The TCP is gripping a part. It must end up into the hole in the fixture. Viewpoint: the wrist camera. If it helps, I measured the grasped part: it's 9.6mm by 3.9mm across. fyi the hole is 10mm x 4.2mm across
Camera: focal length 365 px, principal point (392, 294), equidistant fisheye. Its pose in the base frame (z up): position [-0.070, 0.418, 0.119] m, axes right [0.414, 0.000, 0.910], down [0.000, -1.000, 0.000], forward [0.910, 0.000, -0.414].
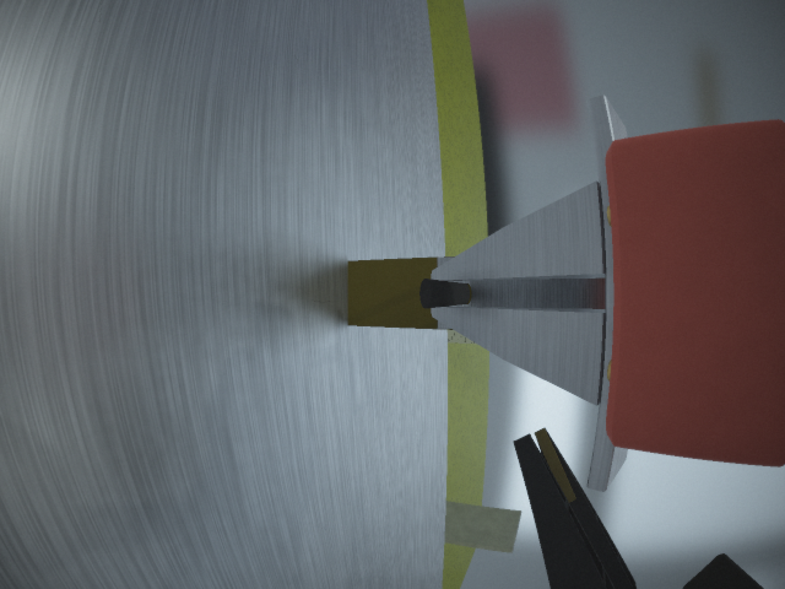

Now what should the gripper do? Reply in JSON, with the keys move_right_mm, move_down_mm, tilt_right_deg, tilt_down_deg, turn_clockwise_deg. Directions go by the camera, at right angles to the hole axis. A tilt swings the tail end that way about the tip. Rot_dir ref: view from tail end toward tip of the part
{"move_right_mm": 0.0, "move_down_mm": 0.0, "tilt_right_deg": 0, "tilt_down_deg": 0, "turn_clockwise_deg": 0}
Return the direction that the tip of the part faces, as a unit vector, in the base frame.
[1.00, 0.00, 0.00]
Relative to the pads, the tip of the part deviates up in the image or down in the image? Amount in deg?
0°
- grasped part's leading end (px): (465, 293)
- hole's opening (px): (467, 293)
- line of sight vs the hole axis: 13°
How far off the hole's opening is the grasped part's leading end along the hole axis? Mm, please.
Hard to tell from nearly end-on: about 0 to 14 mm. A look from the side would help.
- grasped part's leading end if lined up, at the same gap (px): (465, 293)
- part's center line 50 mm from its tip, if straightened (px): (432, 293)
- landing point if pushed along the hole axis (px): (467, 293)
